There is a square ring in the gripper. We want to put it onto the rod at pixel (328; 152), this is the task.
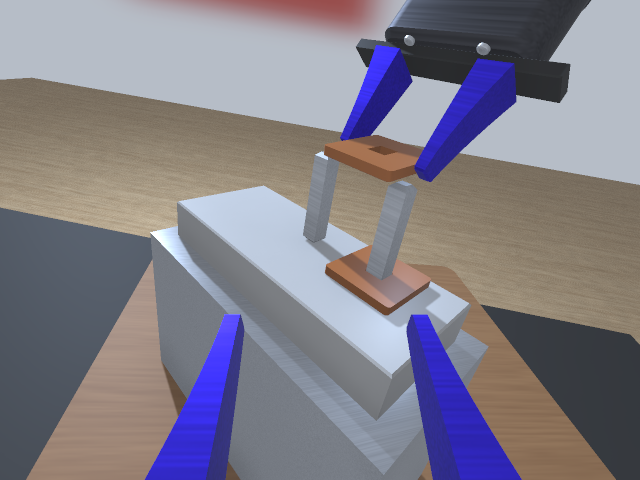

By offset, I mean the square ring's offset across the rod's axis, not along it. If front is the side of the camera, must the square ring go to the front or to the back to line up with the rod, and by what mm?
To the back, 13.5 mm.

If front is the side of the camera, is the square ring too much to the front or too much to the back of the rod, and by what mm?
Too much to the front, 13.5 mm.

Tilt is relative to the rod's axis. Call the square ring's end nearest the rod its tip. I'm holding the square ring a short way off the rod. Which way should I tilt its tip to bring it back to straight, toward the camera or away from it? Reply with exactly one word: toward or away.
toward

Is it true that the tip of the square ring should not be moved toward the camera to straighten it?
No

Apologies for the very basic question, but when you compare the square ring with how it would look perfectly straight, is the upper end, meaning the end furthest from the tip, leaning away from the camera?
No

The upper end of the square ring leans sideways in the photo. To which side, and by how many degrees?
Left, 3°

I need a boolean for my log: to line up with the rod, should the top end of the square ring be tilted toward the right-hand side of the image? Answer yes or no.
yes

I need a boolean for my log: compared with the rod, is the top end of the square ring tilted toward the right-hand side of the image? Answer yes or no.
no

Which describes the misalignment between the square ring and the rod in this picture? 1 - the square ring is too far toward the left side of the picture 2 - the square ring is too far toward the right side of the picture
2

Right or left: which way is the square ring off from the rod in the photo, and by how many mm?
Right, 24.0 mm

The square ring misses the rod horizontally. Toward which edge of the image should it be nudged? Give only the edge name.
left
